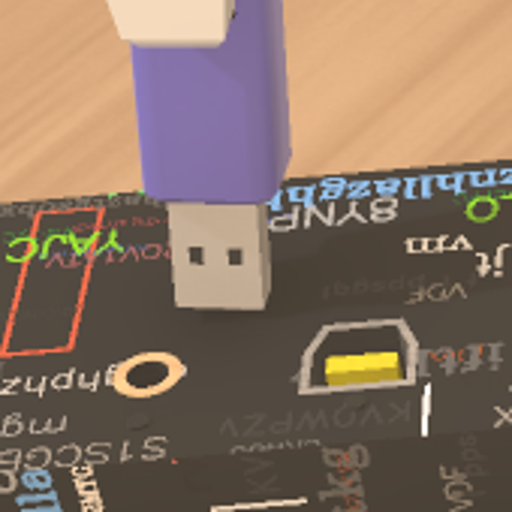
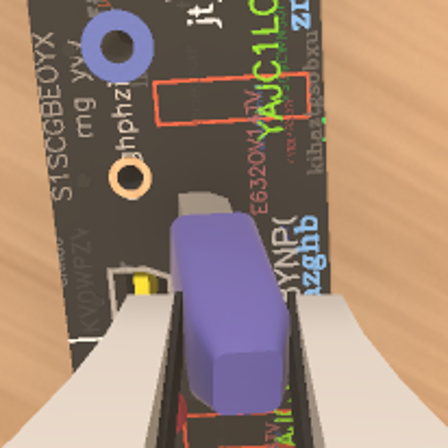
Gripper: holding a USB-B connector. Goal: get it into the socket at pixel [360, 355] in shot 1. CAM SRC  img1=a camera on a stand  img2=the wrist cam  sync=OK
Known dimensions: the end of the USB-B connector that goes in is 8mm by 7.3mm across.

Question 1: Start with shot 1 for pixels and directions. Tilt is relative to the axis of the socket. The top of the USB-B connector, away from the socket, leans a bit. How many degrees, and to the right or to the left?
8° to the right

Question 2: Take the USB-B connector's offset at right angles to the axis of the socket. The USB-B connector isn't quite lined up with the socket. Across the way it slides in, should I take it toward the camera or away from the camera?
toward

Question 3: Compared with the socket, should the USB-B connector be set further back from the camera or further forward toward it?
Further forward

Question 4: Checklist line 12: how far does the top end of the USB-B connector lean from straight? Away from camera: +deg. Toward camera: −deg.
7°

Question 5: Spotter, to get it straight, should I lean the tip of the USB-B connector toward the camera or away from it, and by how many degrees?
Away from the camera, 7°

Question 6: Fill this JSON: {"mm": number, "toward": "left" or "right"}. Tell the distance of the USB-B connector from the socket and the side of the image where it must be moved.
{"mm": 10.3, "toward": "right"}

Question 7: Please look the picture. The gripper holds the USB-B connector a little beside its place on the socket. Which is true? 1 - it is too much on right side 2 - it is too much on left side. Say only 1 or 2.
2

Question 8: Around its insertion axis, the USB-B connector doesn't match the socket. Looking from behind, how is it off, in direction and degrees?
Clockwise by 4°

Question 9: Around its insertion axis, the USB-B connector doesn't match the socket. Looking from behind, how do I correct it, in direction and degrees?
Counter-clockwise by 4°

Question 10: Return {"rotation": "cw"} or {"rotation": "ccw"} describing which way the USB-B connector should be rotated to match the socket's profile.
{"rotation": "ccw"}
